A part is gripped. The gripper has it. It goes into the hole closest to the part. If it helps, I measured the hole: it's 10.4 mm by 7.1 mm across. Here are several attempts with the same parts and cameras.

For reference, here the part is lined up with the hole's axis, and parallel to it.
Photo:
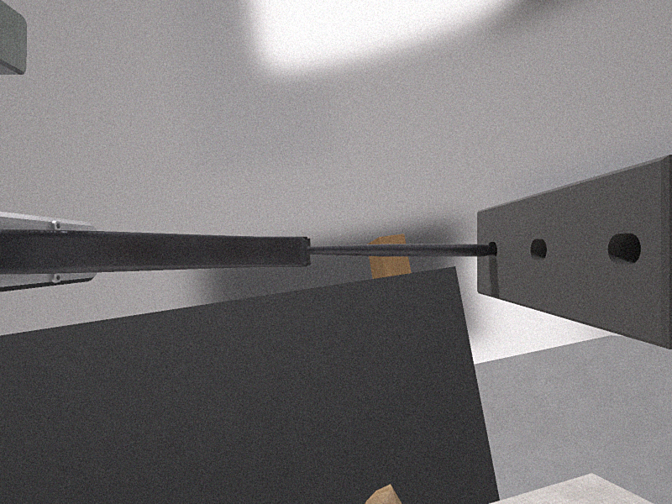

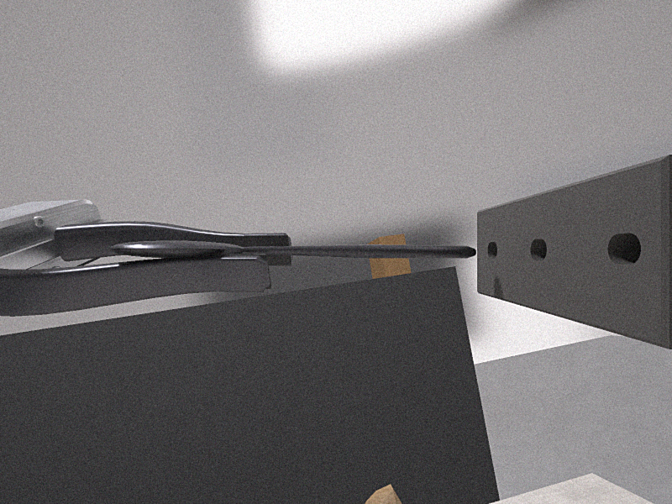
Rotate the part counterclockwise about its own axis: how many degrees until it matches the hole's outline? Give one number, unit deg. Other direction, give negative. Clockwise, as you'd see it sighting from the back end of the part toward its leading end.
-2

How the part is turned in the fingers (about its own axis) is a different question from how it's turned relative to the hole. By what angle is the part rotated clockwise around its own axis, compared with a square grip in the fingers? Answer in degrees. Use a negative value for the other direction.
-24

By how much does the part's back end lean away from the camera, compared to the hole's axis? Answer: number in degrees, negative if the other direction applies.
-16

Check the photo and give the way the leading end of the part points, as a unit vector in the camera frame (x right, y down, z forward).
[0.96, 0.01, 0.27]

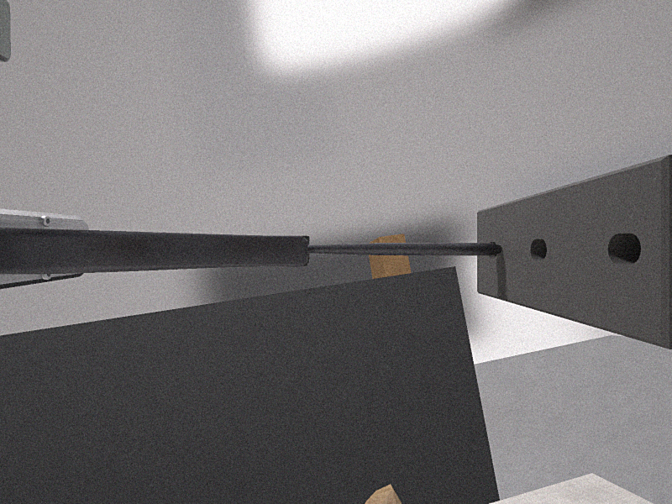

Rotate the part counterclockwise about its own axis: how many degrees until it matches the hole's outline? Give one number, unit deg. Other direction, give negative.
+2

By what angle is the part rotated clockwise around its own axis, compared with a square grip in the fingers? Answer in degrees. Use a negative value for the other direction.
0

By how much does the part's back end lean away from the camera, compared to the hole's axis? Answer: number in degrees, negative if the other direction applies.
+3

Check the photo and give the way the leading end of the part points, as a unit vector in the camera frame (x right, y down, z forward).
[1.00, 0.00, -0.06]

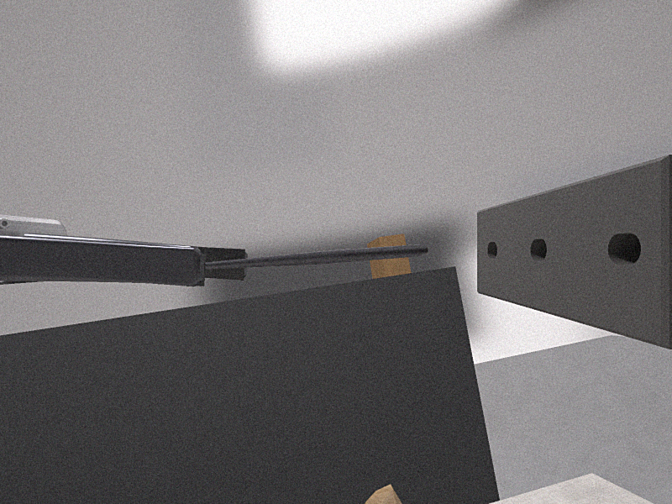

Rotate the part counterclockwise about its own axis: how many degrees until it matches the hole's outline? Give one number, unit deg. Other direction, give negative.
0

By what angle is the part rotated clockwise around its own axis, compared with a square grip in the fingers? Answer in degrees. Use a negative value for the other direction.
+2

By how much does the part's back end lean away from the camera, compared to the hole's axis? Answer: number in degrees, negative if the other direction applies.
-16

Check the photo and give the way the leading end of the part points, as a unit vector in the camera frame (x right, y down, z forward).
[0.96, -0.07, 0.28]

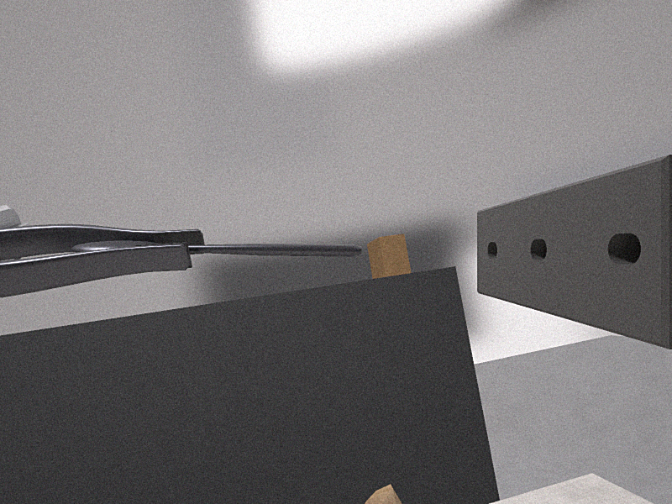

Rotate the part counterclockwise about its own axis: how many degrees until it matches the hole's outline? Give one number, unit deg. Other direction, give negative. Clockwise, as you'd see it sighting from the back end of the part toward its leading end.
+8

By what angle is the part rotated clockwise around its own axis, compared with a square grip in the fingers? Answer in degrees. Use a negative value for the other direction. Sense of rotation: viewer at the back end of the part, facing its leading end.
-12

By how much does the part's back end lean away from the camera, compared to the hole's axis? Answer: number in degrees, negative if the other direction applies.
+4

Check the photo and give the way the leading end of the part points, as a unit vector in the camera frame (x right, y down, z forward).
[1.00, 0.01, -0.07]

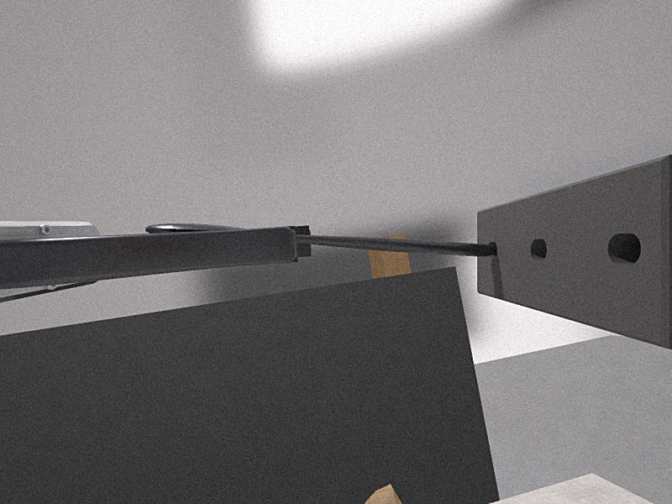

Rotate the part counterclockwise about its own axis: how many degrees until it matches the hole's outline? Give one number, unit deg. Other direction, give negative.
-2

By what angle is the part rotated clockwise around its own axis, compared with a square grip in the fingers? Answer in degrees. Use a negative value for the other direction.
-7

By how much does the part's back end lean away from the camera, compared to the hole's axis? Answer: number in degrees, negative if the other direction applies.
-11

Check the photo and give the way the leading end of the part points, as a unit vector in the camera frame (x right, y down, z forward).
[0.98, 0.06, 0.19]

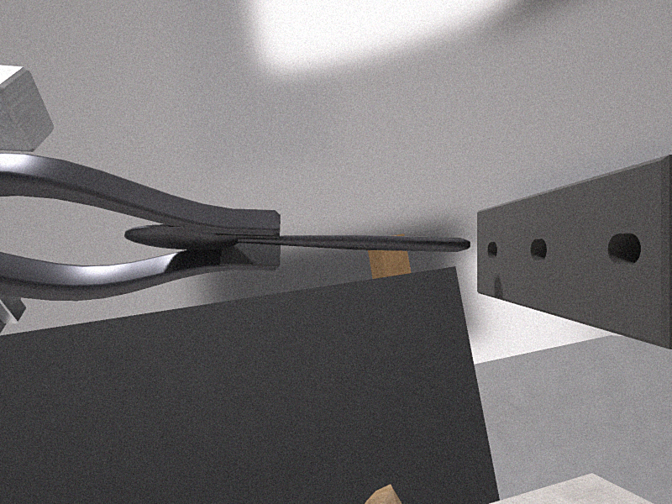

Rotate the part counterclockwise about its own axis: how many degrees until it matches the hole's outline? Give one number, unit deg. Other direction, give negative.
-15

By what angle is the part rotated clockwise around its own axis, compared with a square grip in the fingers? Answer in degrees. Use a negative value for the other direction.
+31

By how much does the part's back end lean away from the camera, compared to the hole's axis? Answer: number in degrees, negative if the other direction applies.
-7

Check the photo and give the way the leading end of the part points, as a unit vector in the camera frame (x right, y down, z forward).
[0.99, 0.02, 0.11]

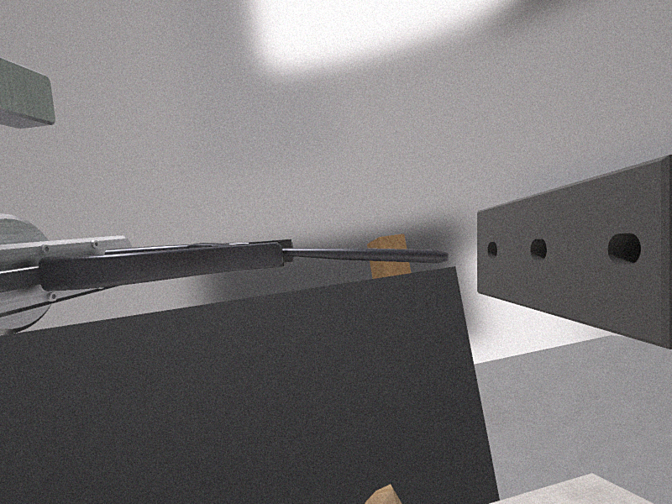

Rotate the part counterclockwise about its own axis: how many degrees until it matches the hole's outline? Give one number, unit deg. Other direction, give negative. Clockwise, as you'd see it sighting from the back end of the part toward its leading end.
-10

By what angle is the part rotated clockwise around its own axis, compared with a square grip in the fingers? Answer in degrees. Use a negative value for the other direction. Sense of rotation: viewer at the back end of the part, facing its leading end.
-15

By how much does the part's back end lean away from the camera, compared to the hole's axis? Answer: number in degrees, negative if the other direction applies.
+22

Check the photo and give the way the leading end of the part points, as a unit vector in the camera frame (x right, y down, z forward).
[0.93, 0.03, -0.38]
